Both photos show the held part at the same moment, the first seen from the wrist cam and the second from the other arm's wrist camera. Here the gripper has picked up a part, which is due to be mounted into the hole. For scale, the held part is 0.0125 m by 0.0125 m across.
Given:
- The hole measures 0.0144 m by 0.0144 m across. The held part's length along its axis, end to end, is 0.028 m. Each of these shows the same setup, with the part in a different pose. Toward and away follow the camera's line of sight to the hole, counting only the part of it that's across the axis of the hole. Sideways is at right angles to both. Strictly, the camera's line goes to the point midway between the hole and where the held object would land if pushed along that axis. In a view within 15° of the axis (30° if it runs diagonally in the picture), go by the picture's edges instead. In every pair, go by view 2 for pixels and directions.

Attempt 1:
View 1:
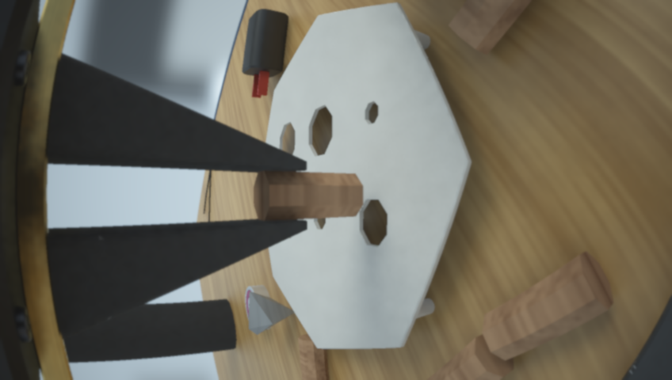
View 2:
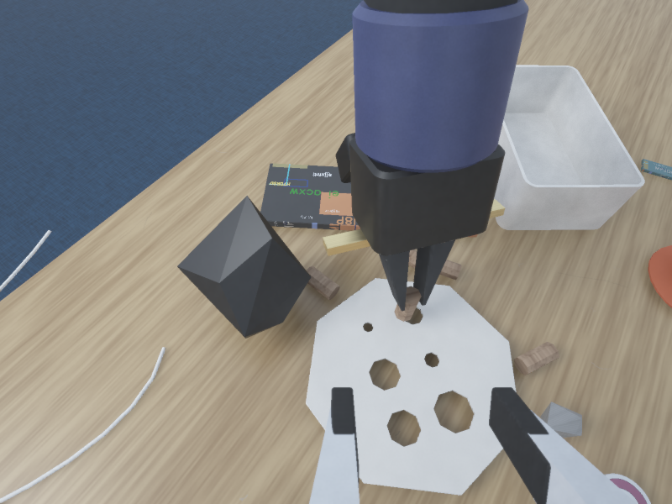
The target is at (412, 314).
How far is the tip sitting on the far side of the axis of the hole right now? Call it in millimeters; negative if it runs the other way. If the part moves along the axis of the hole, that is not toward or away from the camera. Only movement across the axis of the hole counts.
-5.7
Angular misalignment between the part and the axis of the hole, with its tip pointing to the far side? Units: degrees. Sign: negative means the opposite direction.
-1
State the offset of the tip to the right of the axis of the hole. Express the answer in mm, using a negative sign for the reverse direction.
-6.4

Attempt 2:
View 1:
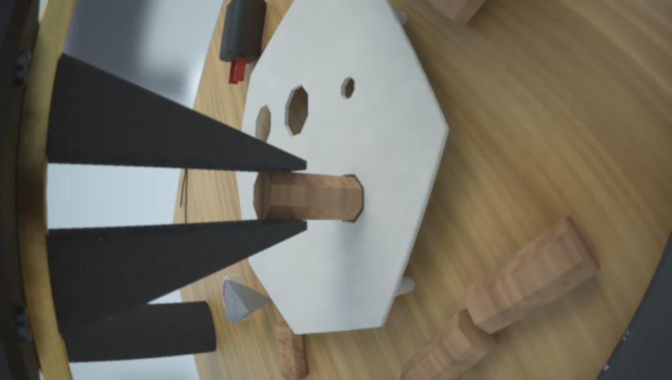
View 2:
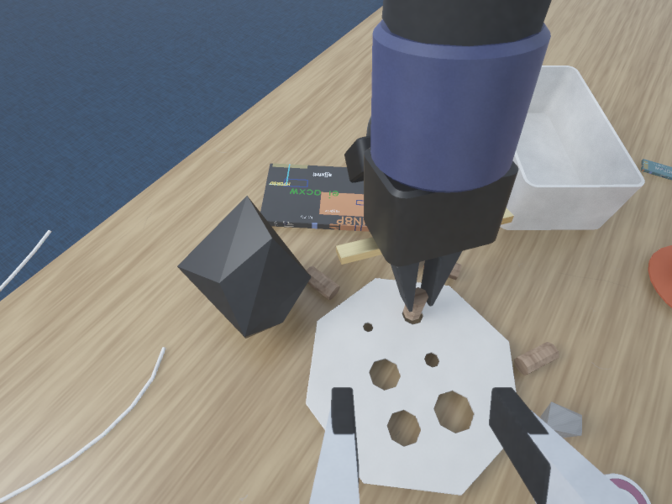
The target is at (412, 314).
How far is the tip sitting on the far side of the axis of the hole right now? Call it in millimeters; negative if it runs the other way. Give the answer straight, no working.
1.2
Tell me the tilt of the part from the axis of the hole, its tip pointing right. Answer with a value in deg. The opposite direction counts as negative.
1
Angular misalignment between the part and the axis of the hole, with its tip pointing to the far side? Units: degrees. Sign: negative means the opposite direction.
2
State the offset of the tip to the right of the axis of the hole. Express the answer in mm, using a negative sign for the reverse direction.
-1.2

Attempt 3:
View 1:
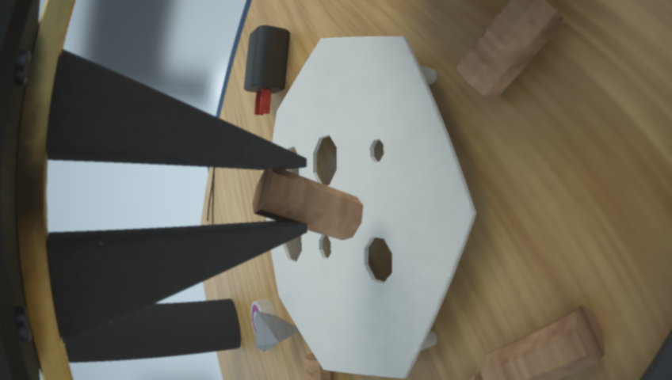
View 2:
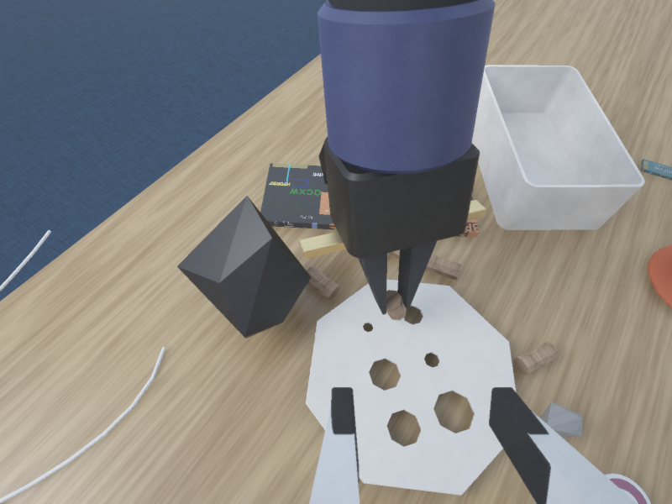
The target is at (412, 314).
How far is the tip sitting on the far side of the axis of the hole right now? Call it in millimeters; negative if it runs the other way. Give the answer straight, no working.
-8.4
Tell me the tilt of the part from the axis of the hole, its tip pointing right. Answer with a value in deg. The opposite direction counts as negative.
12
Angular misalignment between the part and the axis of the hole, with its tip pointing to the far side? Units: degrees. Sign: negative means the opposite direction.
14
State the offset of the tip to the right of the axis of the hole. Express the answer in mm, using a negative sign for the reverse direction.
-11.0

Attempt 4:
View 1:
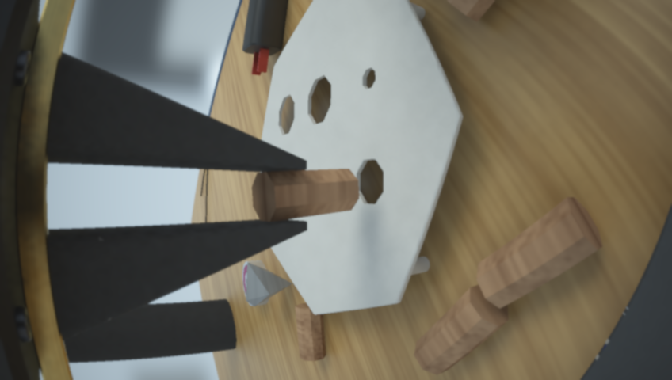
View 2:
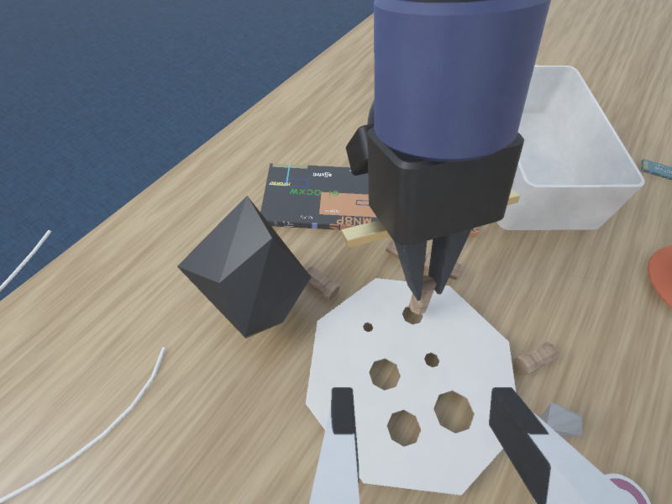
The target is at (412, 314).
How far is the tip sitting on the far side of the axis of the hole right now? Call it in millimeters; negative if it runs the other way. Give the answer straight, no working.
2.6
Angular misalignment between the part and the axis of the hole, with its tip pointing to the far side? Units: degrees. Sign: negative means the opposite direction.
-9
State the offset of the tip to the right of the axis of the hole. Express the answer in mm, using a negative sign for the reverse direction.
0.9

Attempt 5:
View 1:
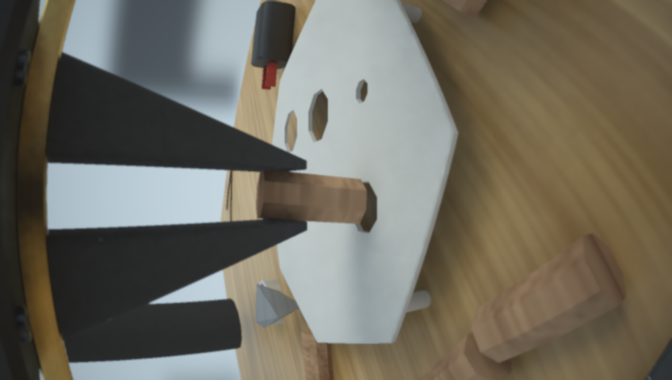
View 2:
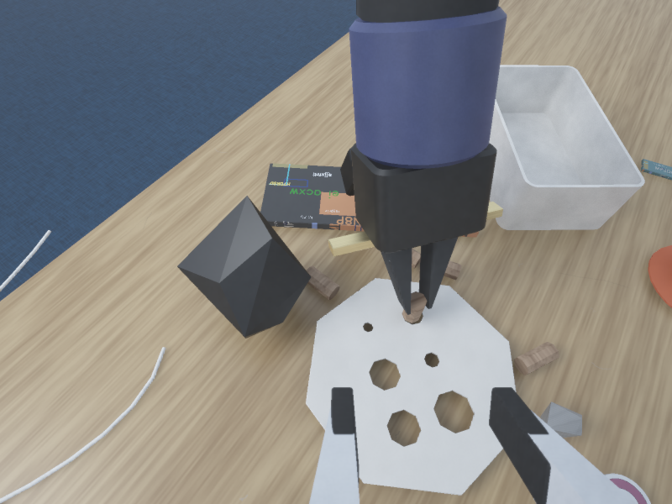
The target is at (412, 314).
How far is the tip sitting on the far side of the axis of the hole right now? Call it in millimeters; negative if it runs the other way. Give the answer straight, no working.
-1.1
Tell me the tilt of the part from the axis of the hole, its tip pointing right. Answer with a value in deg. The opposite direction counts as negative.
1
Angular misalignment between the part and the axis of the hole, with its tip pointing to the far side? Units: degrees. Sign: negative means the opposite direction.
6
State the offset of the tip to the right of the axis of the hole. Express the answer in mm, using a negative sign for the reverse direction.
-1.2
